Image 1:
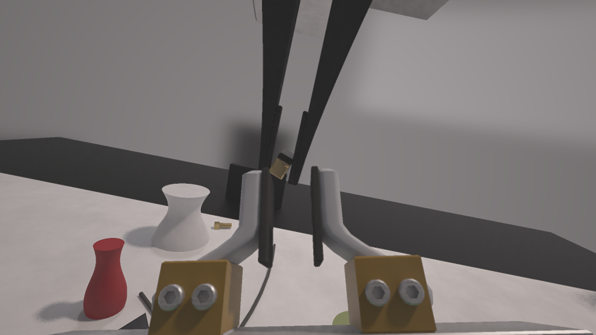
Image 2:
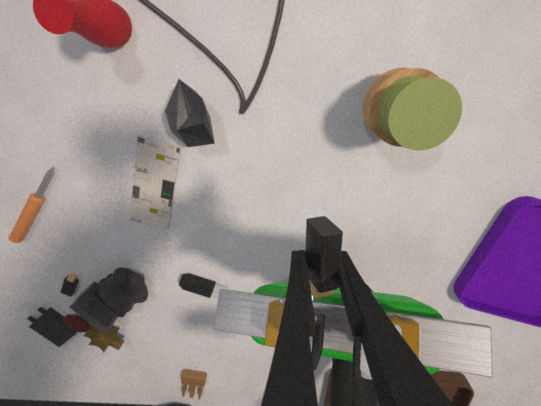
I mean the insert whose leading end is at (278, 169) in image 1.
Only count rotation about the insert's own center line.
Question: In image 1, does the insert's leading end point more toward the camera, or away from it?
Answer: toward

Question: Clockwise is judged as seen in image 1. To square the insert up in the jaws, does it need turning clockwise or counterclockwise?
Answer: counterclockwise

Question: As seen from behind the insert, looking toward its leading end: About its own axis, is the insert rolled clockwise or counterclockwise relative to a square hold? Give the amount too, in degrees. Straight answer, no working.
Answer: counterclockwise, 19°

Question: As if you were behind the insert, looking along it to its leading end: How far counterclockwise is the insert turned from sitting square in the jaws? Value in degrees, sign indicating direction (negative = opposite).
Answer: +19

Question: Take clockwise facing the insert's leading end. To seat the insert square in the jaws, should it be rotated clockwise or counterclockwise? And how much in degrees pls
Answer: counterclockwise, 19°
